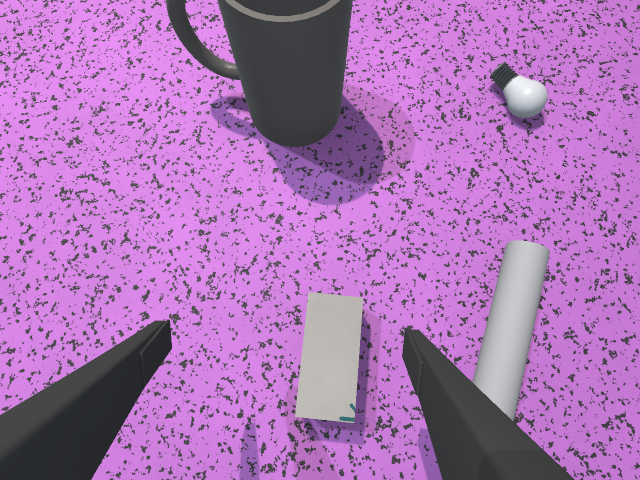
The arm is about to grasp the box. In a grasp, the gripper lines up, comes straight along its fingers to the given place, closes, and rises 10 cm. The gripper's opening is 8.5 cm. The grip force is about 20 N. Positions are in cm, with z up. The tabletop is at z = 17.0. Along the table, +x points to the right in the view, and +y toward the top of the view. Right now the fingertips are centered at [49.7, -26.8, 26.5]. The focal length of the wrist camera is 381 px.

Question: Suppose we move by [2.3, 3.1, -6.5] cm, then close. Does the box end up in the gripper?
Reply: No.

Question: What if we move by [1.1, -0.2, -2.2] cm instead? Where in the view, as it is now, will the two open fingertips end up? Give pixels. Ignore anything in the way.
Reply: [216, 340] and [418, 347]

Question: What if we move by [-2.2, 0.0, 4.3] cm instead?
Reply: [24, 331] and [355, 343]

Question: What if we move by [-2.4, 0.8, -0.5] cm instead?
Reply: [114, 313] and [336, 321]

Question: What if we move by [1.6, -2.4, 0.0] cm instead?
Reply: [210, 405] and [452, 413]
